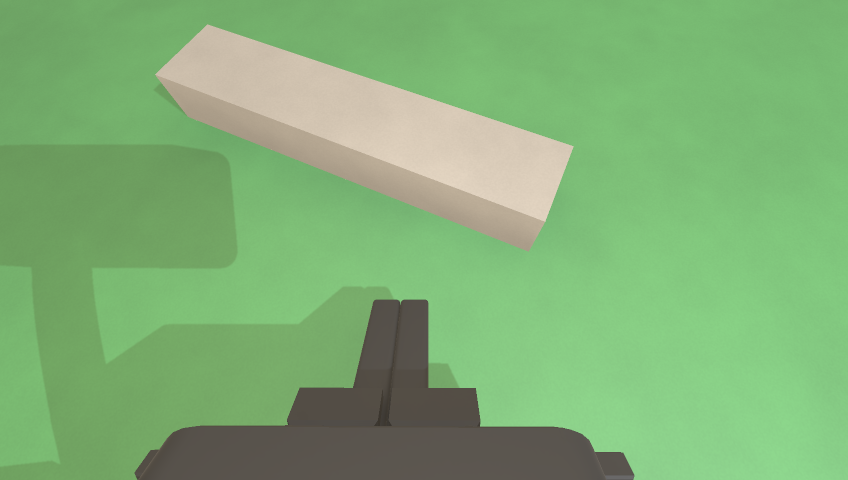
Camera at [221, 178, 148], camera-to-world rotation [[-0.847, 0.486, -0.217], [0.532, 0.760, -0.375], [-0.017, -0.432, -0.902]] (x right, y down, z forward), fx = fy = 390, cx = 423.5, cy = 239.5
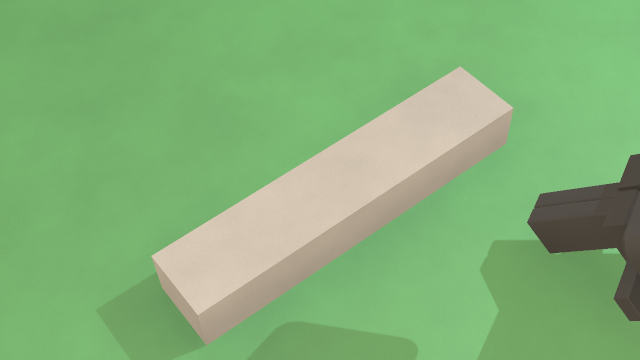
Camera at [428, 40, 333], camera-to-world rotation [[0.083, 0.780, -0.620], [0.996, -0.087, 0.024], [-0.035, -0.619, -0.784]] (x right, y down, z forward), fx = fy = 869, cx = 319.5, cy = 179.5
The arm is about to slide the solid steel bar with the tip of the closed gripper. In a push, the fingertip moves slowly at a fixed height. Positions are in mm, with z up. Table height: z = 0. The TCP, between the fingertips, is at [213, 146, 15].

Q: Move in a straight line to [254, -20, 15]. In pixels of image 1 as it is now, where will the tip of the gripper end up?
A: [150, 79]

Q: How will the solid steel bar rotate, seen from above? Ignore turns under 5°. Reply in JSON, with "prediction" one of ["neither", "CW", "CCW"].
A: {"prediction": "neither"}
